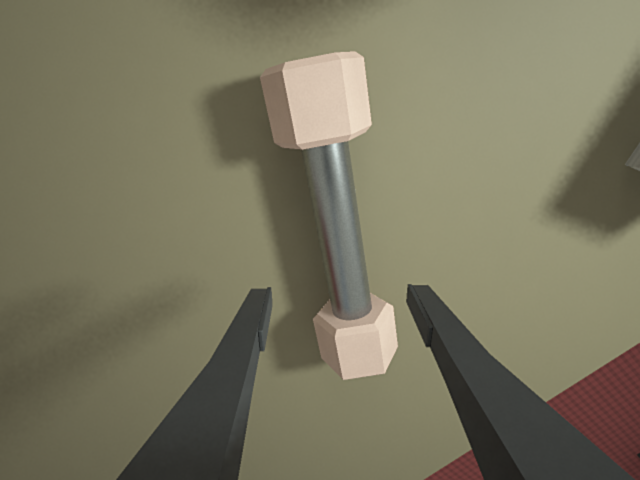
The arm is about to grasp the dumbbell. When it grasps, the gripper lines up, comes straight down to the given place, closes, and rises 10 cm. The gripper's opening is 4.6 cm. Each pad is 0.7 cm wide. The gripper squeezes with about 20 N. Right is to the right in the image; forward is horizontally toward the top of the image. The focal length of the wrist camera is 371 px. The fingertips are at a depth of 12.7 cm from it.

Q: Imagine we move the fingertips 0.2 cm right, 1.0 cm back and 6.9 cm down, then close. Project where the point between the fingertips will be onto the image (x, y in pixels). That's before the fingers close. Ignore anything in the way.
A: [333, 242]

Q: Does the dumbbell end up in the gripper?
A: No

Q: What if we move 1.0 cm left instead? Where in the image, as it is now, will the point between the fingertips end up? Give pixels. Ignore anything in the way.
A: [310, 294]

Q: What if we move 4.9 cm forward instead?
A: [342, 147]

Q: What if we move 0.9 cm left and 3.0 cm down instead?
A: [313, 257]

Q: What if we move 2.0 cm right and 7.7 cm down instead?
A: [367, 219]
